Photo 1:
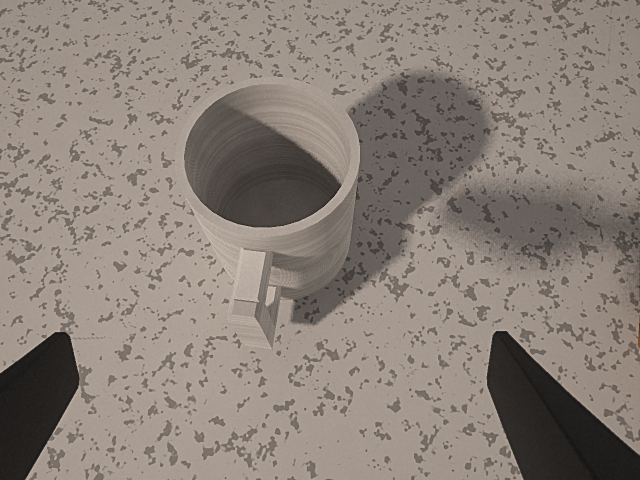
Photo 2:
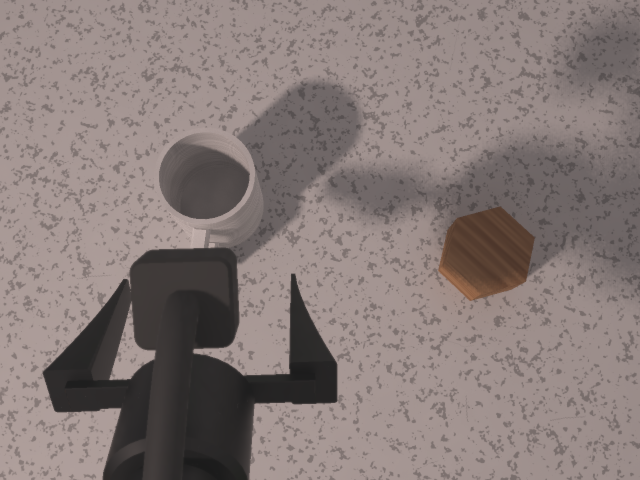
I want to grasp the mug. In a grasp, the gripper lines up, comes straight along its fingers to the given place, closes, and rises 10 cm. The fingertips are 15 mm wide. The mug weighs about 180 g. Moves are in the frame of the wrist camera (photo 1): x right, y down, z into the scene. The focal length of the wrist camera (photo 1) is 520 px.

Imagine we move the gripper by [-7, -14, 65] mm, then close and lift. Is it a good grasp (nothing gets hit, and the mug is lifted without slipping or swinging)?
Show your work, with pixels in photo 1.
Open fingertips: [140, 276] and [410, 275]
Their height above the table: 73 mm
Way in: clear.
The fingers overlap it by 4 mm from their tips.
They meet a corner or a slope.
That's too steep for friction to hold.
Answer: No
